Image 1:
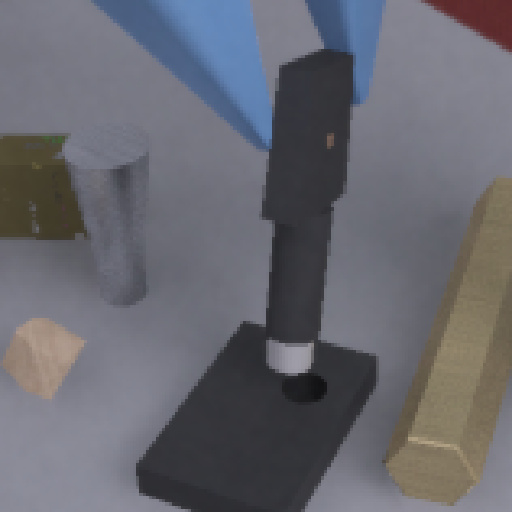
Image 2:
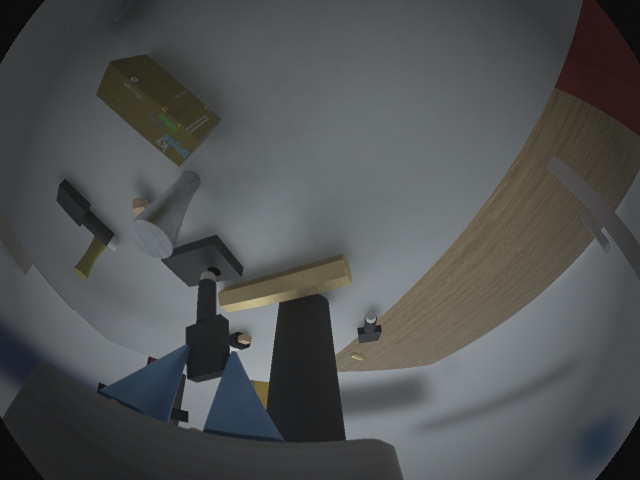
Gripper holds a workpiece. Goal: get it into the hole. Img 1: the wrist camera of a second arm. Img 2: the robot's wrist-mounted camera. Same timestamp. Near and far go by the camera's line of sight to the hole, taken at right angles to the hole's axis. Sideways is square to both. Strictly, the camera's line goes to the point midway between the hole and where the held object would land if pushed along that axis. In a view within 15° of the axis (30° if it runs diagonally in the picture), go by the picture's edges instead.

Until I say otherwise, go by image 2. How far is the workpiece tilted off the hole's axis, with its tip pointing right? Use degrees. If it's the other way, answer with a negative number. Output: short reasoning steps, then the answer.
Tip at (208, 276)
50 mm back along its center line: (206, 341)
If it were straight, that would be at (189, 344)
The difference has a component of 16.0 px right
At about 1.74 px/mm, that's 16.0 / 1.74 = 9.2 mm
Its back end leans asin(9.2 / 50) = 11° that way, so its tip points left
Final answer: -11
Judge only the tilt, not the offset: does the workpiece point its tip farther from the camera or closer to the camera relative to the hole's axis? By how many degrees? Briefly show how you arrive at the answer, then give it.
If it were straight, the workpiece would be seen about 59° from end-on
It's seen about 47° from end-on
Its back end leans 59 - 47 = 12° closer to the camera, so its tip points farther from the camera
Final answer: 12° farther
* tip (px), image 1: (288, 363)
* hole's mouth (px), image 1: (304, 387)
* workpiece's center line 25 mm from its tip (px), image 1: (298, 263)
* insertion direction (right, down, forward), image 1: [0.03, 0.84, 0.53]
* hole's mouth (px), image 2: (214, 271)
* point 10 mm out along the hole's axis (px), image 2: (210, 283)
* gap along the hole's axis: 6.7 mm
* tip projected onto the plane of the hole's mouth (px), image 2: (210, 268)
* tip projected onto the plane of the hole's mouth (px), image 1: (289, 385)
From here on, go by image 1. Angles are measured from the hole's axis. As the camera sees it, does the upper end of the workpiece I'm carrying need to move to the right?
No
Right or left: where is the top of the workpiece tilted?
right
